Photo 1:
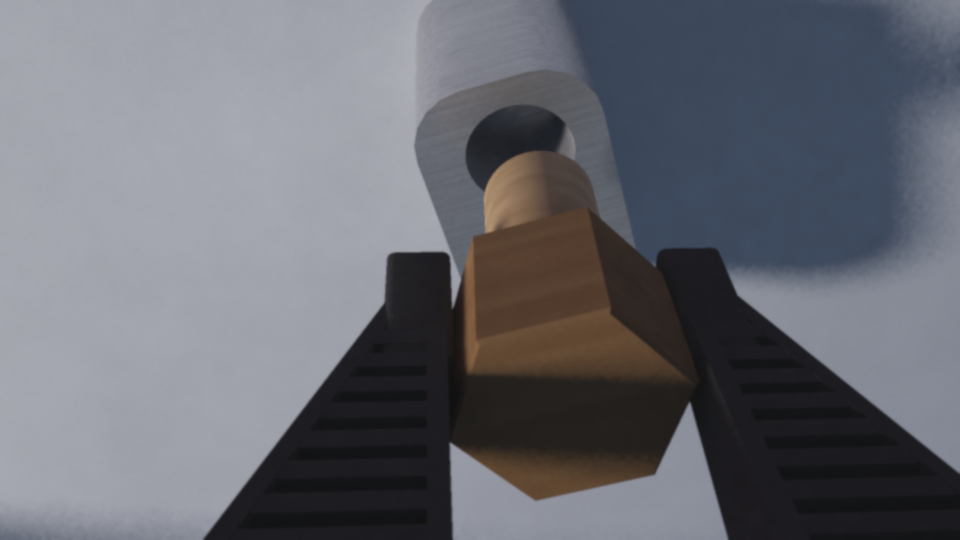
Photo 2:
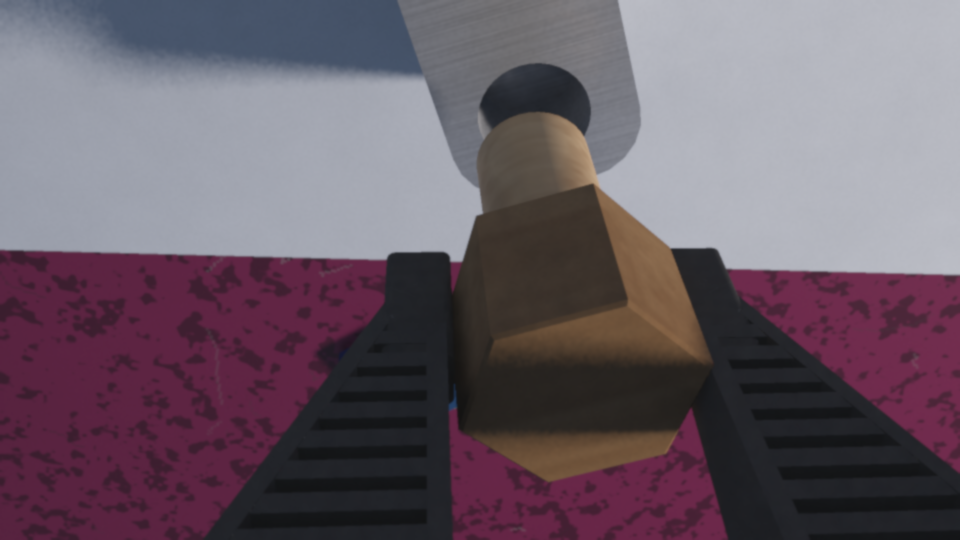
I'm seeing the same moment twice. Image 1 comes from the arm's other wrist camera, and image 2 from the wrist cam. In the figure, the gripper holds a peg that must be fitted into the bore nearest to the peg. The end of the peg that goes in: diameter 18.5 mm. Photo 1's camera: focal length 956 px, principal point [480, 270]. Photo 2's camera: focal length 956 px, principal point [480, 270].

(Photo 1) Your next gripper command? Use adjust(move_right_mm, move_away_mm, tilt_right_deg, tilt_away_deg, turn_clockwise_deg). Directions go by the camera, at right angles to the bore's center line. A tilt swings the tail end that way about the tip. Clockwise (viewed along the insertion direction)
adjust(-1.8, -0.3, 1, 3, 0)
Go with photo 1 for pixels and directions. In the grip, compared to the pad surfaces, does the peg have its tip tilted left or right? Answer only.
right
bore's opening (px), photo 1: [520, 154]
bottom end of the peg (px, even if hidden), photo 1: [538, 196]
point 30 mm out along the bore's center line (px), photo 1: [535, 248]
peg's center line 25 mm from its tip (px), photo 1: [550, 277]
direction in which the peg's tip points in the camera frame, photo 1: [-0.02, -0.54, 0.84]
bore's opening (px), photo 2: [534, 116]
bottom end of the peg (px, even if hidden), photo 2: [531, 156]
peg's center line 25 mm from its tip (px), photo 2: [551, 248]
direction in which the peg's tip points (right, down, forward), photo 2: [-0.07, -0.62, 0.78]
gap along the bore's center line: 15 mm
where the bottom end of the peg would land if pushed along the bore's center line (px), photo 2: [524, 116]
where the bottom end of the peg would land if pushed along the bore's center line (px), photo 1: [530, 154]
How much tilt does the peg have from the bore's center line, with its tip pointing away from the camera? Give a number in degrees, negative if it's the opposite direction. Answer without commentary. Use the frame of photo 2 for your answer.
-3
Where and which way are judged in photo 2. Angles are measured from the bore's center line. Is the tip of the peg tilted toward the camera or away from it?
toward
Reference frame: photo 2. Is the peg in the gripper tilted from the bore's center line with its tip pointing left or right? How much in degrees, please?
1° left
